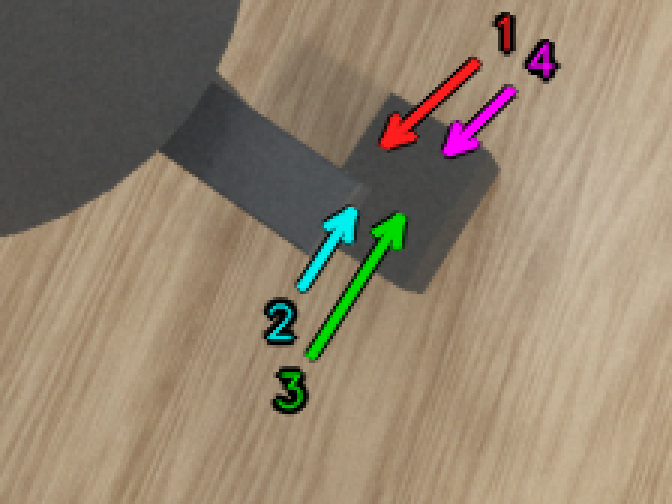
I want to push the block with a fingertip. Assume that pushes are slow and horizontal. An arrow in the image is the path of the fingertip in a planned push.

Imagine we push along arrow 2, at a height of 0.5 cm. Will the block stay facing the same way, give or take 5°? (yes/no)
no

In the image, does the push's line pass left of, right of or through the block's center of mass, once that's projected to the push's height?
Left of it

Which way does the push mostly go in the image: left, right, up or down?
up
